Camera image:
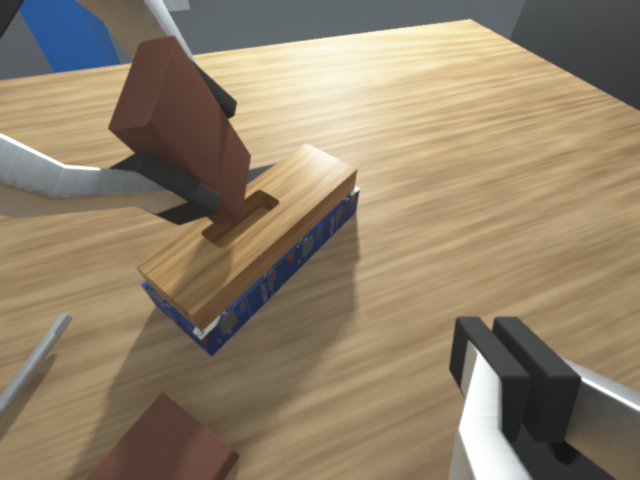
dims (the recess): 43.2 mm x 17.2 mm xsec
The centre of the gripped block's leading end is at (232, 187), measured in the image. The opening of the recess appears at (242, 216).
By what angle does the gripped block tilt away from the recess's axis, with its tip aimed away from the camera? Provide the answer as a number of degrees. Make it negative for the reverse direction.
+11
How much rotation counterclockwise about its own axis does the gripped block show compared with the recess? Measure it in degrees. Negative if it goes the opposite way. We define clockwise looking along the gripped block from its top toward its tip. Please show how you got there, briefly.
Across its tip, its midline runs from (219, 189) to (246, 186)
Matched to the recess, that would run from (222, 181) to (243, 194)
So it's rolled about 34° counterclockwise
Answer: +34
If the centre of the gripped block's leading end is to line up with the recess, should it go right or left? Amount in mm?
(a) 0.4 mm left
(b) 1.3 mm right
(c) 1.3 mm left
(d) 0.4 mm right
b
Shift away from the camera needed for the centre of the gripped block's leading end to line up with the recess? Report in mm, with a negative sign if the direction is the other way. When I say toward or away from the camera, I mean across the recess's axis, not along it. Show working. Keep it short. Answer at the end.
Tip at (232, 187), recess at (242, 216)
Gap along the axis ≈ 12.7 mm
Pushed straight in, it lands at (237, 205)
Its miss has a component of 12.1 px away from the camera
Scale that way ≈ 1.32 px/mm
Offset = 12.1 / 1.32 = 9.2 mm
Answer: -9.2
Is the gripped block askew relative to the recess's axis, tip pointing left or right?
Right
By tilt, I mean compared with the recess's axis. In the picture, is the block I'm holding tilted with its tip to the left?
No
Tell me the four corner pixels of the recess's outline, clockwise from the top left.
(198, 233), (259, 188), (281, 201), (222, 250)
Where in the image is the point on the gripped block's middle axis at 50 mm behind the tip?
(174, 117)
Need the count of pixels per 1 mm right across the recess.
1.9
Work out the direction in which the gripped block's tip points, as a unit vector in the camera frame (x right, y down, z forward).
[0.21, 0.40, 0.89]
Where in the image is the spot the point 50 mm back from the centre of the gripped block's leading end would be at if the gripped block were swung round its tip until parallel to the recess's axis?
(210, 93)
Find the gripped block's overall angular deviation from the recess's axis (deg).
20 deg
